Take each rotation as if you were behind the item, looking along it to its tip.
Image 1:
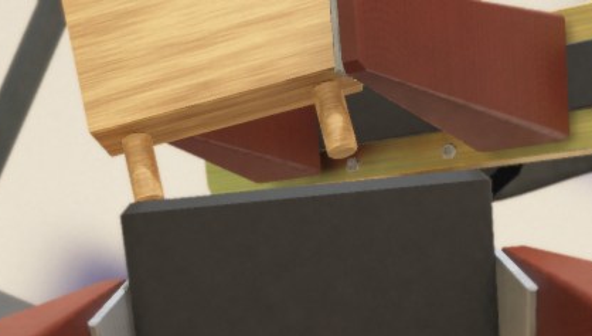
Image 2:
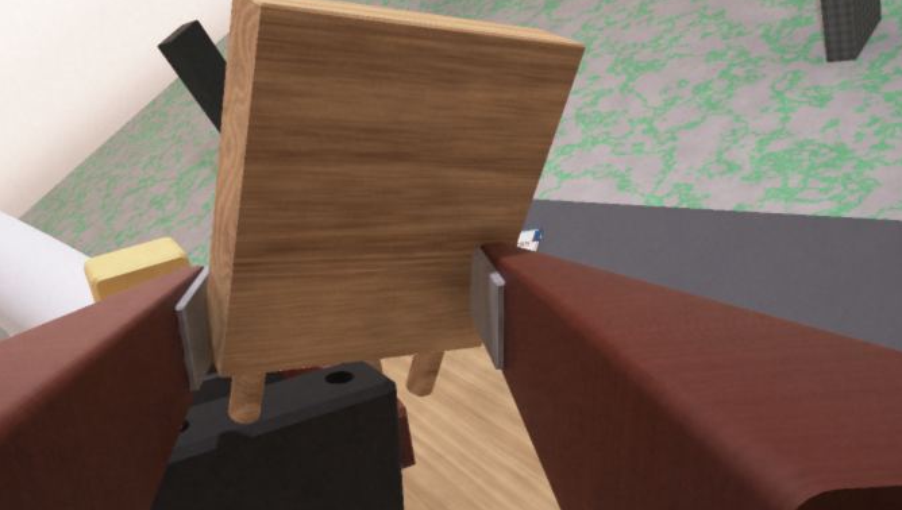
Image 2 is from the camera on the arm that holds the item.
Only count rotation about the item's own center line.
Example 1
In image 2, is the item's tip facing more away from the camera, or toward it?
Away

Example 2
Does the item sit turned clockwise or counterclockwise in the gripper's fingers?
Counterclockwise

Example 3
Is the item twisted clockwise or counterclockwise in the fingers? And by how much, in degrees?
Counterclockwise, 24°
